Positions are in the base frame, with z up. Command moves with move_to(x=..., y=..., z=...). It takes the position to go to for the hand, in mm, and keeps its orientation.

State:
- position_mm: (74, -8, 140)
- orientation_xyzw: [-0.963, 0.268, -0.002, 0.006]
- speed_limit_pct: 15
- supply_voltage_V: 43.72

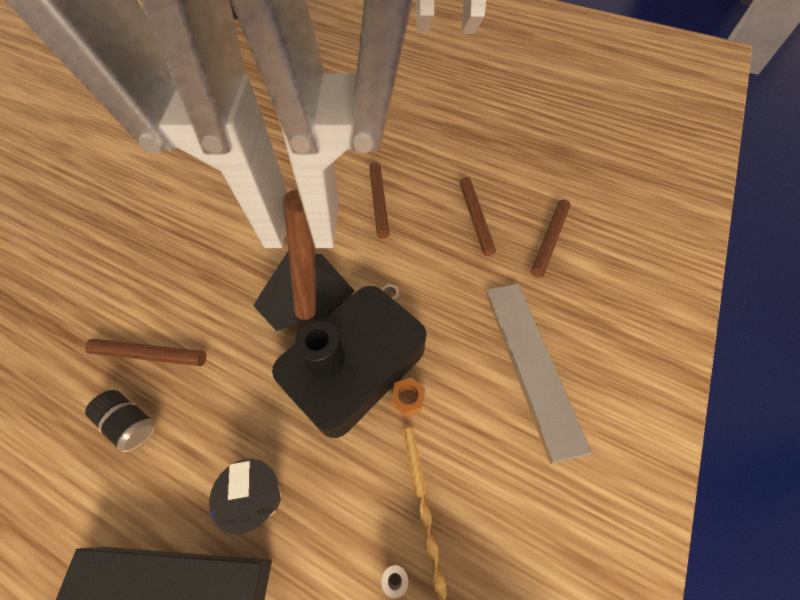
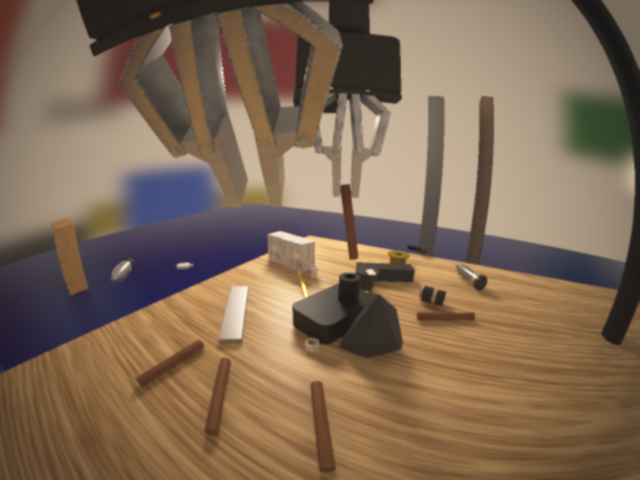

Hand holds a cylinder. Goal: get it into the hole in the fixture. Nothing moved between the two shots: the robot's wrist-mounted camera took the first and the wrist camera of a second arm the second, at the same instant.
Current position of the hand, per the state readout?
(74, -8, 140)

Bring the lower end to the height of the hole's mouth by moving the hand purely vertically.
move_to(x=74, y=-8, z=117)
